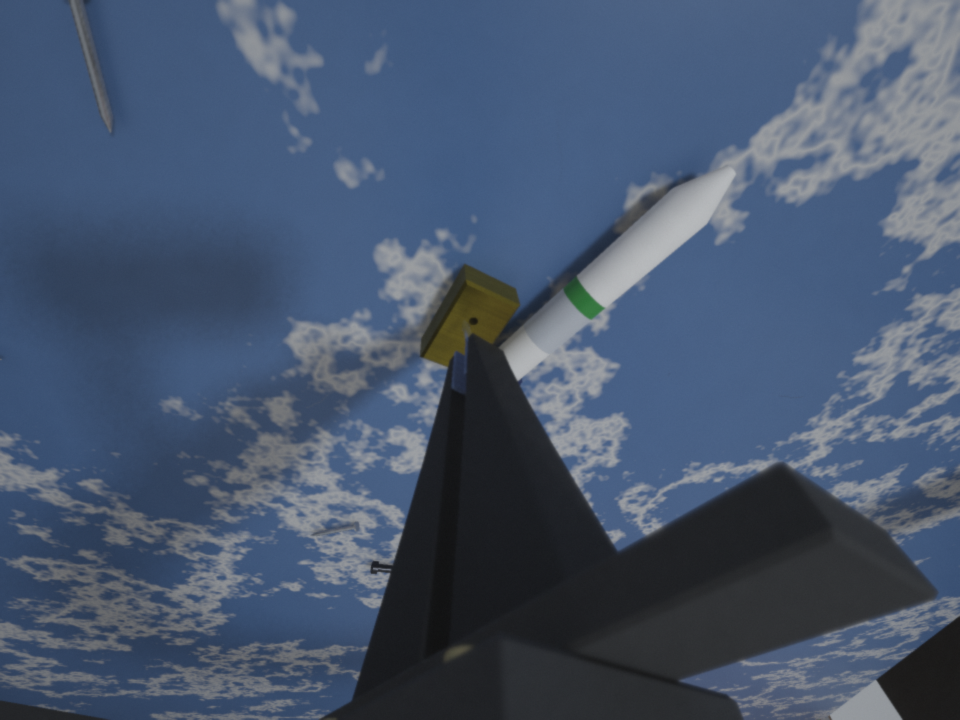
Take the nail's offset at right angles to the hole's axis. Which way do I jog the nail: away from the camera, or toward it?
away
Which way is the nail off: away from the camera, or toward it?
toward
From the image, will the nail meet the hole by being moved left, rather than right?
No
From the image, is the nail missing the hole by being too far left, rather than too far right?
Yes
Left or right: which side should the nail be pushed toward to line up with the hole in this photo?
right
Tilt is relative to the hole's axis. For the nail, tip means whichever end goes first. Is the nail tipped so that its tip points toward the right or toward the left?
Its tip points toward the left.
